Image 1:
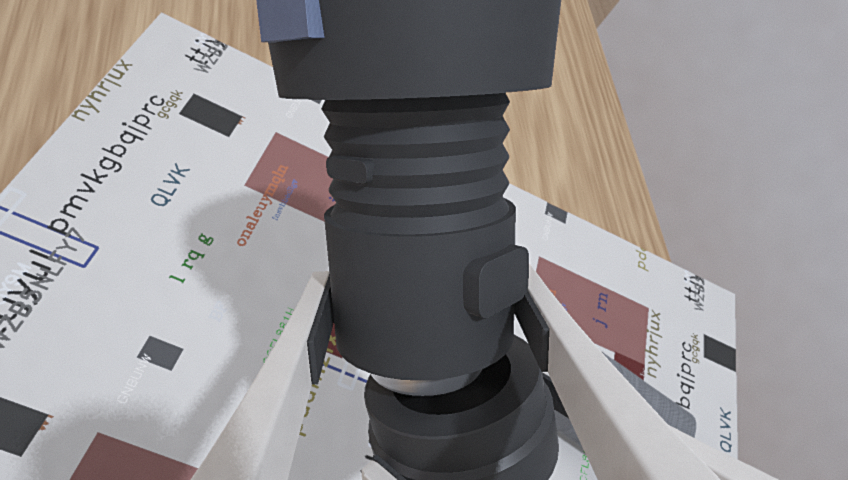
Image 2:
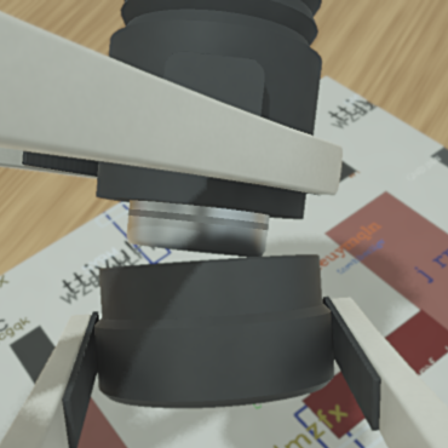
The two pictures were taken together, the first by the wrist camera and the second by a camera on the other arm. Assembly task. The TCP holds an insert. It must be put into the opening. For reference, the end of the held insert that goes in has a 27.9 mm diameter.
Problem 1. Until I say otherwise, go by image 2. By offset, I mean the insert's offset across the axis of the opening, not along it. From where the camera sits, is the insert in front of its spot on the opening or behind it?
behind
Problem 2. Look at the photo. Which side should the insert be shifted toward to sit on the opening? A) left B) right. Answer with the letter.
B
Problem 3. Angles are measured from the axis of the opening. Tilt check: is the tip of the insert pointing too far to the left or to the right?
left
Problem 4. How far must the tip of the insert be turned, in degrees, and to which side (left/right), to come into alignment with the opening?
10 degrees, right
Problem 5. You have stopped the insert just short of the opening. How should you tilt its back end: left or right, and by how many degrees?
Left, 10°
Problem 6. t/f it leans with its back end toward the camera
true
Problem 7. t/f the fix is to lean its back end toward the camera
false
